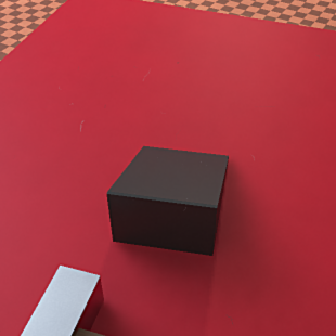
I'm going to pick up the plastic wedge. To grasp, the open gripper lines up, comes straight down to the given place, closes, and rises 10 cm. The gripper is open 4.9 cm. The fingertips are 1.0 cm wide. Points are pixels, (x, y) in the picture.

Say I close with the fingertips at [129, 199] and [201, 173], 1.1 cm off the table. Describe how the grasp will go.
A finger hits the plastic wedge on the way in.
